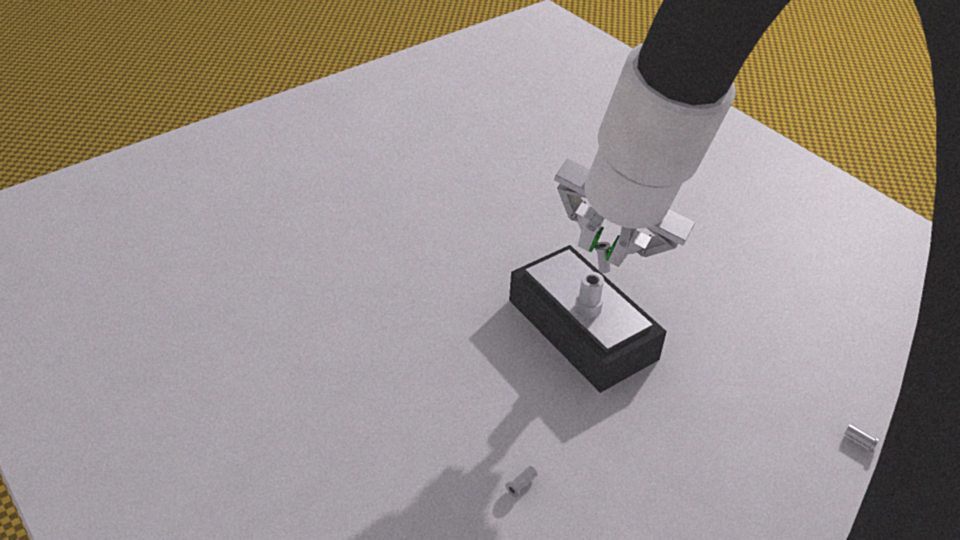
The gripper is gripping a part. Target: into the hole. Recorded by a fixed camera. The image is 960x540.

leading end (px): (604, 270)
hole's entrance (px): (592, 279)
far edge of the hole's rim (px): (593, 275)
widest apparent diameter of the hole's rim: 13 px
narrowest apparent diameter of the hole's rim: 8 px
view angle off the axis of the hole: 47°
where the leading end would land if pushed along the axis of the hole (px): (603, 277)
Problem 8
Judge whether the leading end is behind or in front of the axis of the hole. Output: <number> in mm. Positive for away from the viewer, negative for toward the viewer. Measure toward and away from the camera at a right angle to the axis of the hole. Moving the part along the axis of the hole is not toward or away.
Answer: 4.3
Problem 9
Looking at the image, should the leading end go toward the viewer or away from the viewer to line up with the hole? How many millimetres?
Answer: 4.3 mm toward
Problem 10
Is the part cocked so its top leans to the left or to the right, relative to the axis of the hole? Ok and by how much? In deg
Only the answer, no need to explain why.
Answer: 12° left
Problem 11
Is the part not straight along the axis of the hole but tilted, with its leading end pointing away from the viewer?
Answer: no
